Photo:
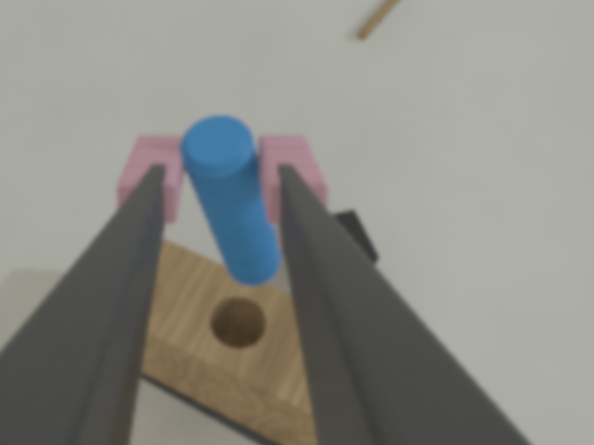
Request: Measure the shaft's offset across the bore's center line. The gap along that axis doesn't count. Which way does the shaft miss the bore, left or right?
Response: right

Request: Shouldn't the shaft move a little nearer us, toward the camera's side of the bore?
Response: Yes

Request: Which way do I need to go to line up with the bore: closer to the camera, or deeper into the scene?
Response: Closer to the camera.

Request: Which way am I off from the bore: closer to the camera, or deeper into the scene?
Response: Deeper into the scene.

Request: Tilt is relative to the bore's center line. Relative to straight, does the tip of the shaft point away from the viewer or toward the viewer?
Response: away

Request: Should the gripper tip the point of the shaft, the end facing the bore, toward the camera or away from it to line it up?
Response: Toward the camera

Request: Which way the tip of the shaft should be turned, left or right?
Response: It should be turned to the left.
